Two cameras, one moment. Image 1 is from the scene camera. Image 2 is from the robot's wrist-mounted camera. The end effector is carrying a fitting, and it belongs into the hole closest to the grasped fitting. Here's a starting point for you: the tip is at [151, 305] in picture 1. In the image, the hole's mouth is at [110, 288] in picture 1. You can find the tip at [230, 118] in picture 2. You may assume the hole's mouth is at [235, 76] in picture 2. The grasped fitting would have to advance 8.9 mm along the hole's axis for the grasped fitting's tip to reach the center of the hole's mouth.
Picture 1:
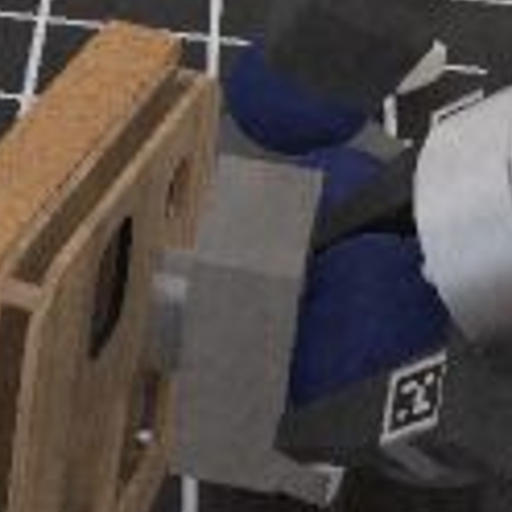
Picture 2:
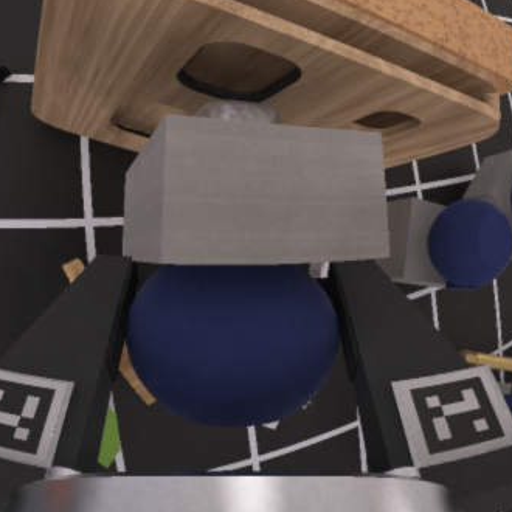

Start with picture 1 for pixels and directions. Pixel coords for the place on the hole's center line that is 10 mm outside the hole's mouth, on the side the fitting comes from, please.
[155, 301]

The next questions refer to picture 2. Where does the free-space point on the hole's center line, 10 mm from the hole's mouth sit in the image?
[228, 119]

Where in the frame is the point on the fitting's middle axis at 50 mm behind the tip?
[230, 353]

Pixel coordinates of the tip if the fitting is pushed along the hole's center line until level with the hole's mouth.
[237, 81]

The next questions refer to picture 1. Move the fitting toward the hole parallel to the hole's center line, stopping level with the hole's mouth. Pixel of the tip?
[111, 293]

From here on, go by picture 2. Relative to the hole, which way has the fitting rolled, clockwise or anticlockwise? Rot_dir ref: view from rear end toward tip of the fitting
Anticlockwise

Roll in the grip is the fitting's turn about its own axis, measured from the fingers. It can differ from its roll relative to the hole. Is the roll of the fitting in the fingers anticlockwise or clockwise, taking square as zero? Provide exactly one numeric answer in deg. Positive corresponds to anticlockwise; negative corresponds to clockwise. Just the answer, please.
-18.4

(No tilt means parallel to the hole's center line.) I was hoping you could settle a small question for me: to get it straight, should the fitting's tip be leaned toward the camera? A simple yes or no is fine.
No

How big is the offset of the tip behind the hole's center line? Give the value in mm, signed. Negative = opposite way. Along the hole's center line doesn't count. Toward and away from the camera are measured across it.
+2.4

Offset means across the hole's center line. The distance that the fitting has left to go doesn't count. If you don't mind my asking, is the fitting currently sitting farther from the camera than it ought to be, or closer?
farther
